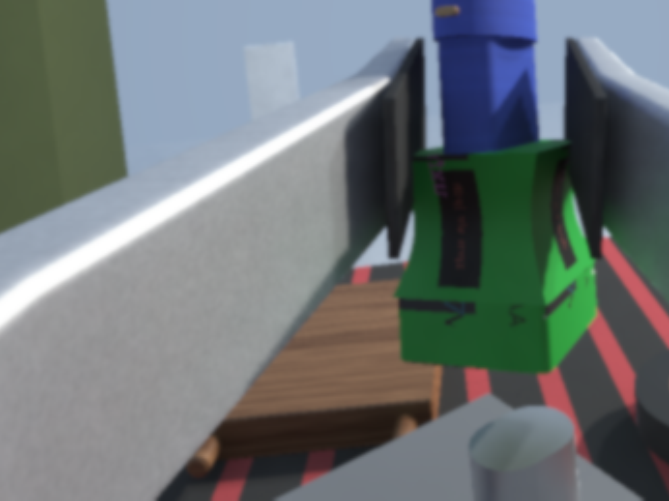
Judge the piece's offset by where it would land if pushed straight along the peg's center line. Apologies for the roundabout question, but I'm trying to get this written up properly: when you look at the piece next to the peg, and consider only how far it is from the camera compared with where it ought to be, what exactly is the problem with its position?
It's too far from the camera
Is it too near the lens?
No
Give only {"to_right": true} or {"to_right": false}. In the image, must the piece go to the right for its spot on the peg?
{"to_right": true}
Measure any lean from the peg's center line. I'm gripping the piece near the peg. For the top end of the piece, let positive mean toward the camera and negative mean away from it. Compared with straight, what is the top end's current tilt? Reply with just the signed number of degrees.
-9
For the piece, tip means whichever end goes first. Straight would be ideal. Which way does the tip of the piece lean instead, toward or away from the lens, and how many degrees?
Toward the lens, 9°
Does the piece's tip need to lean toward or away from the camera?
It needs to lean away from the camera.
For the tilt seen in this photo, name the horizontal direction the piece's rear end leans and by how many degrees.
Right, 2°
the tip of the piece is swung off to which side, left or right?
left
